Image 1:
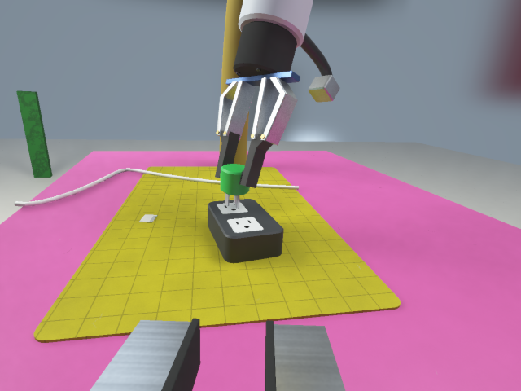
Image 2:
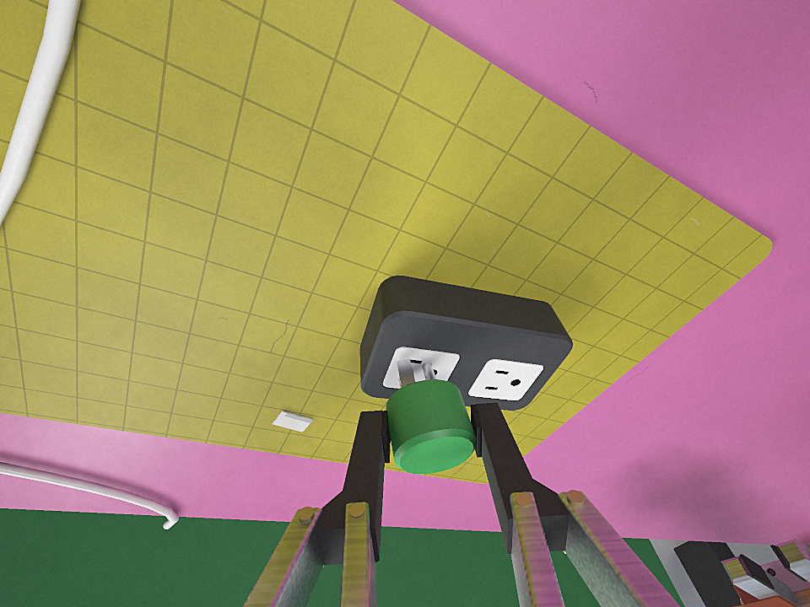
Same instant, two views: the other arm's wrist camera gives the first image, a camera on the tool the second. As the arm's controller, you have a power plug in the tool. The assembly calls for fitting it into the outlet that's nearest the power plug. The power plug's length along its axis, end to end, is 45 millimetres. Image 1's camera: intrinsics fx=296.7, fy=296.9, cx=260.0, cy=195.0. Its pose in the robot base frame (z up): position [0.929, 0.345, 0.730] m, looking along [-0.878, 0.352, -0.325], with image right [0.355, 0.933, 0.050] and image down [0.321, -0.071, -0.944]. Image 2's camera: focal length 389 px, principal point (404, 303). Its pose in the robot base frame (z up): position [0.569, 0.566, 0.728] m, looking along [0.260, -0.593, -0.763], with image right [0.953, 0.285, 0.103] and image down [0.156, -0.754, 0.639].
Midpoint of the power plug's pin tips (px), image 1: (234, 205)
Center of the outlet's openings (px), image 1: (232, 207)
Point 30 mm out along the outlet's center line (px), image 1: (232, 182)
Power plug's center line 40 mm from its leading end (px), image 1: (235, 172)
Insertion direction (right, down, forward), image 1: [-0.05, 0.94, 0.32]
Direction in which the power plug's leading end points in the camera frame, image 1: [-0.08, 0.92, 0.39]
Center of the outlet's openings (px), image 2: (420, 371)
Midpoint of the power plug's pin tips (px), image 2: (414, 367)
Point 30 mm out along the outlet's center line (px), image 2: (430, 426)
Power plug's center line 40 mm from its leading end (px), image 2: (434, 444)
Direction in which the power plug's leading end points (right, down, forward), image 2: [-0.18, -0.65, 0.74]
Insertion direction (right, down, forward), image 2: [-0.10, -0.64, 0.76]
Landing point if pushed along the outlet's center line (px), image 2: (414, 366)
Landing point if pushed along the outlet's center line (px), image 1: (234, 206)

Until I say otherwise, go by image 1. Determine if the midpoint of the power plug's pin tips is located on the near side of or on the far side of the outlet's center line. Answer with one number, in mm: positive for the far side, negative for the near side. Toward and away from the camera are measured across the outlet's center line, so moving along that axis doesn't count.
5.0

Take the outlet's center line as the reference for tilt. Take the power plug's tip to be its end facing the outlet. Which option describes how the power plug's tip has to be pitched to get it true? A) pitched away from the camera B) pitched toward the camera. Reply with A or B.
B

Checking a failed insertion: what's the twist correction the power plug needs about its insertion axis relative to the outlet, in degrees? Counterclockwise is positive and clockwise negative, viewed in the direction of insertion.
-20°

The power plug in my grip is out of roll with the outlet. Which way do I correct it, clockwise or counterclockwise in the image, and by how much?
Clockwise, by 20°.
